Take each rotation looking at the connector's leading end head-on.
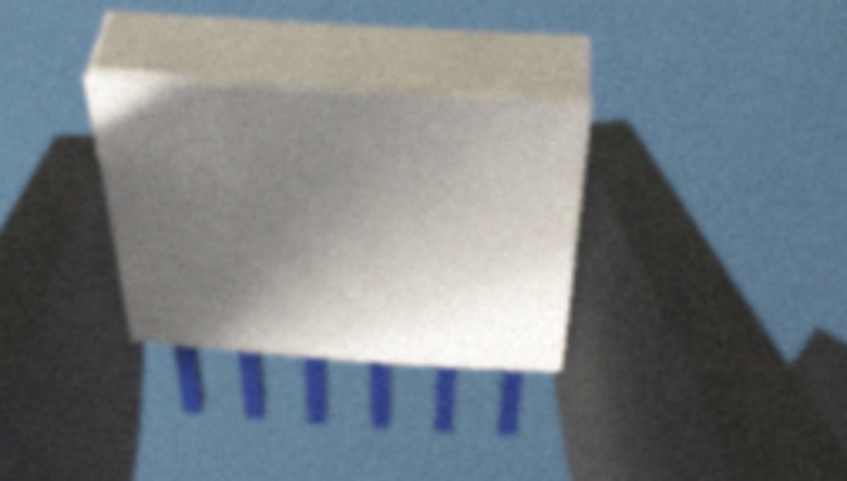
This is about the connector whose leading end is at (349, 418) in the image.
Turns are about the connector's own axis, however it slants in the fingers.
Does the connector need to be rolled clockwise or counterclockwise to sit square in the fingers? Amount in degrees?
Clockwise, 7°
